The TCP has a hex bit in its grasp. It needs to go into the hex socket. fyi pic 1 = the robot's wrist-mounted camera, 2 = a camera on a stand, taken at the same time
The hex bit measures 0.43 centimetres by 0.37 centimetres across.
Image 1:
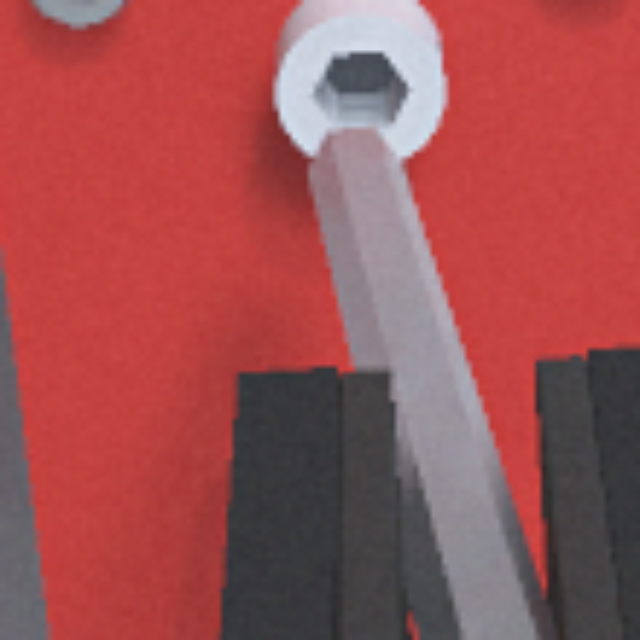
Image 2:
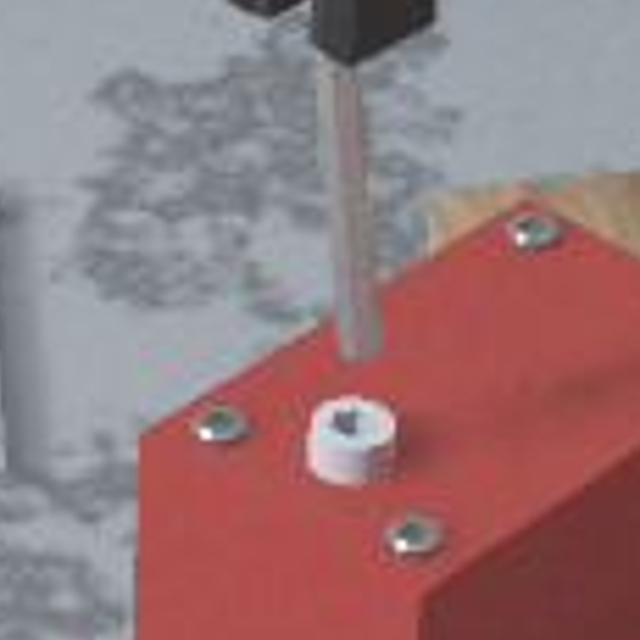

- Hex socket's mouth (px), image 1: x=361, y=93
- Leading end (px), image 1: x=353, y=165
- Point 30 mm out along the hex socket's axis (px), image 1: x=378, y=377
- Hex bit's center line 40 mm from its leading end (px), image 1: x=455, y=521
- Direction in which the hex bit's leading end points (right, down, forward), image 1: [-0.14, -0.27, 0.95]
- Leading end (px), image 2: x=360, y=349
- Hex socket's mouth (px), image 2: x=353, y=423
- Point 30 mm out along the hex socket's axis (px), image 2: x=368, y=164
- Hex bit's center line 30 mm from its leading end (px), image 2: x=338, y=89
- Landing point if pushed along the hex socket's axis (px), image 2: x=356, y=426
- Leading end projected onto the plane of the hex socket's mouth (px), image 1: x=350, y=90
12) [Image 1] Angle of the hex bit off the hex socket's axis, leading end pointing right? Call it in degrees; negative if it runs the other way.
-4
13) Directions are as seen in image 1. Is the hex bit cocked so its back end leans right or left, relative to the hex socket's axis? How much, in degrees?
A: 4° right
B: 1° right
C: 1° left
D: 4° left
A
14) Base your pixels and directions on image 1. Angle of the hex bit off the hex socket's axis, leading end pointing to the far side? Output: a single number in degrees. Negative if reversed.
6
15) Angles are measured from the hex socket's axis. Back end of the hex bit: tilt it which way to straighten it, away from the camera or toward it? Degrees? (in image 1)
Away from the camera, 6°
